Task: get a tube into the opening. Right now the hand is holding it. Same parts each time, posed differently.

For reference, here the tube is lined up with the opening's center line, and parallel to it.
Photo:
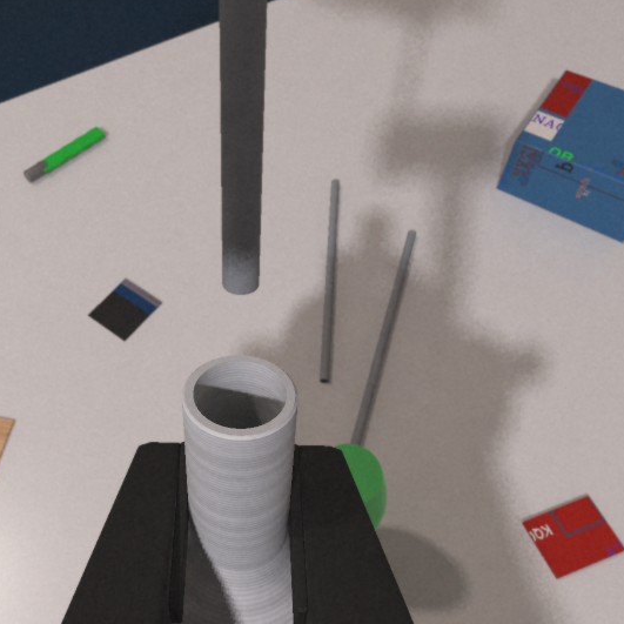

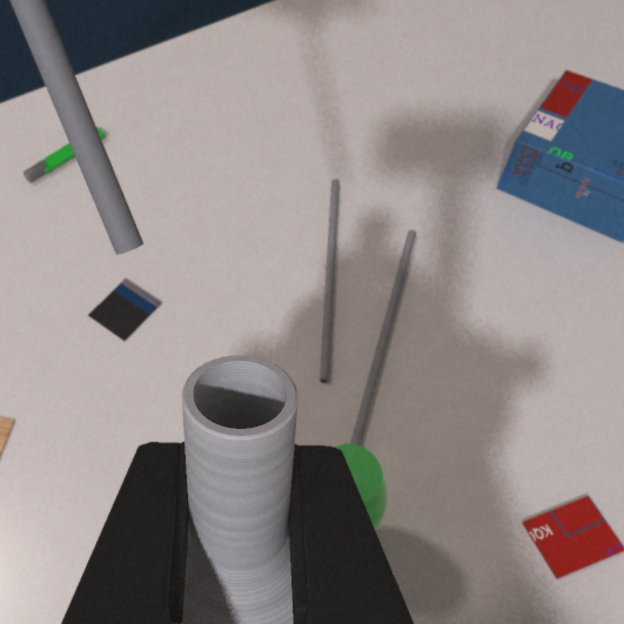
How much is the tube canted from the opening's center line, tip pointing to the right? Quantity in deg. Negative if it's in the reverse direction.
+18

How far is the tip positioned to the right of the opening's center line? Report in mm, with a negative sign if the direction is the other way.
-15

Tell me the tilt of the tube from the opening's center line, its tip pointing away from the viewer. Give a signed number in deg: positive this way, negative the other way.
-25
